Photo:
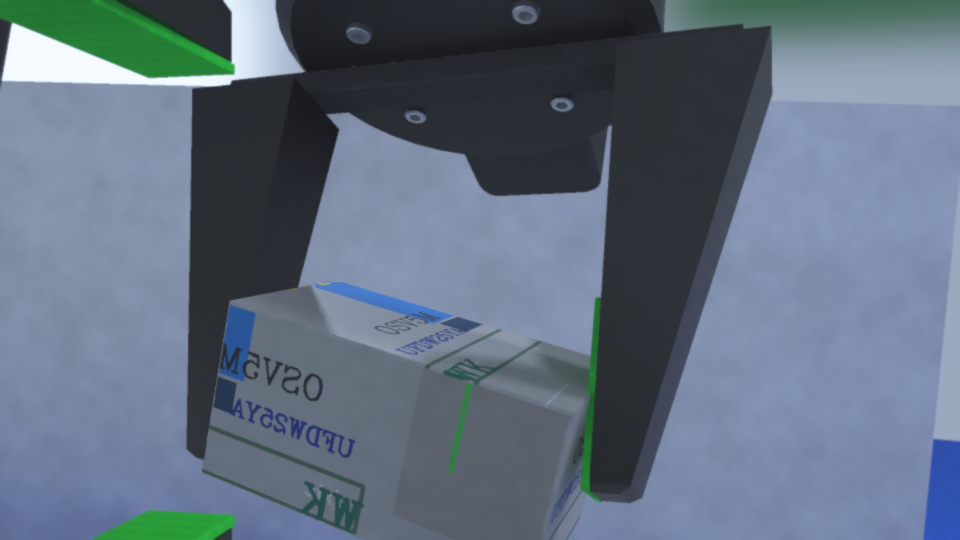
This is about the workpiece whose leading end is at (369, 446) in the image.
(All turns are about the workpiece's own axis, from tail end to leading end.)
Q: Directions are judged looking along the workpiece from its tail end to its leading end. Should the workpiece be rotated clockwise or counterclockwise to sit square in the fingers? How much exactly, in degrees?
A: 15° clockwise
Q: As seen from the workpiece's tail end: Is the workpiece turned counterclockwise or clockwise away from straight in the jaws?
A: Counterclockwise
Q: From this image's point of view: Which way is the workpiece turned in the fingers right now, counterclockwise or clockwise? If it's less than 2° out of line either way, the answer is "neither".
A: Clockwise
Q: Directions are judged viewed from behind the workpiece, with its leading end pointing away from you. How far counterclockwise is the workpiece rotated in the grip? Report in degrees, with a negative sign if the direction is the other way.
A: 15
